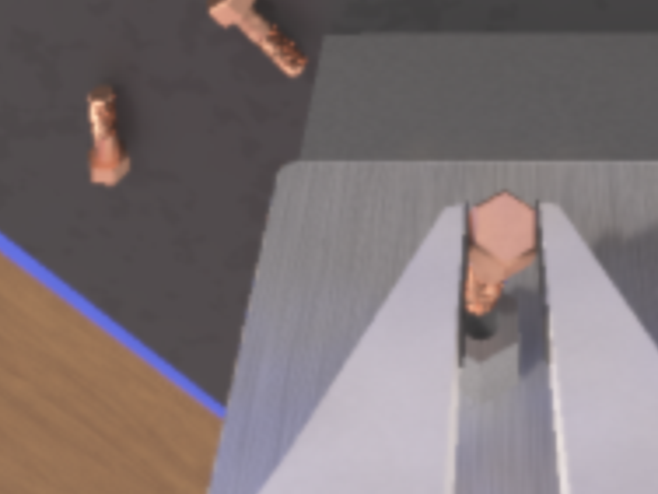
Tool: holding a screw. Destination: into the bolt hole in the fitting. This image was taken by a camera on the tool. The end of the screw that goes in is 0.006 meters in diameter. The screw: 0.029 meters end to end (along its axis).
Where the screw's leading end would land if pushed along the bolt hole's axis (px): (480, 322)
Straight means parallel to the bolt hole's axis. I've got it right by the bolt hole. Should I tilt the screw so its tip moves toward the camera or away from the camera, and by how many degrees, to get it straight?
Tip toward the camera, 17°
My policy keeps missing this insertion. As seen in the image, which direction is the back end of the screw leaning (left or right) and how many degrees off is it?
Right, 8 degrees
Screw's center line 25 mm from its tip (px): (501, 237)
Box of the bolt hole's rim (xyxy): [460, 301, 501, 340]
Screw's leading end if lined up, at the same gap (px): (479, 292)
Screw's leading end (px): (479, 293)
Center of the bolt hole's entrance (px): (480, 320)
